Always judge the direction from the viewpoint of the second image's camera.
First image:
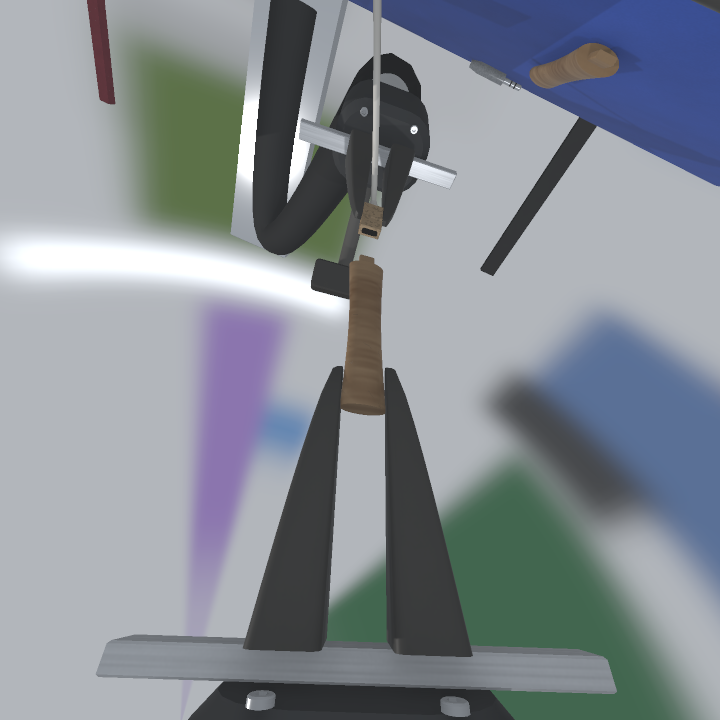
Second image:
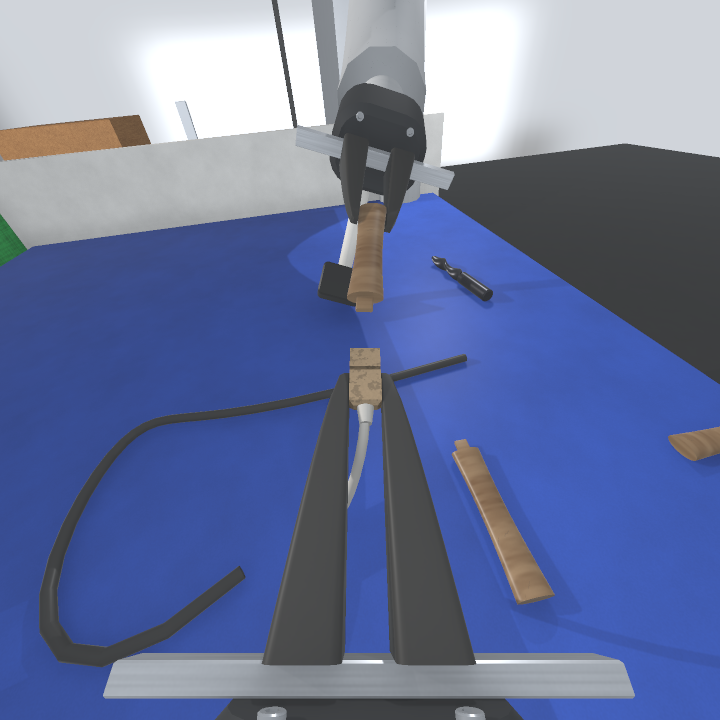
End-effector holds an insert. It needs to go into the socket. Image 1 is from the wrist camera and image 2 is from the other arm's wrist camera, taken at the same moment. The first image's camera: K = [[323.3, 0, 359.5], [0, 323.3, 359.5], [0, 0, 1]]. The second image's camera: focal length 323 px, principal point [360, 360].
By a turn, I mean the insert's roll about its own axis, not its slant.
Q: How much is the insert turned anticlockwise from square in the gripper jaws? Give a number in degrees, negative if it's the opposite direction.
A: 15.8
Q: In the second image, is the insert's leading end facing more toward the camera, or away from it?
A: Toward
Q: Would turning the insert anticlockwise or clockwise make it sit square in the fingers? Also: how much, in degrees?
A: Clockwise, 15.8°
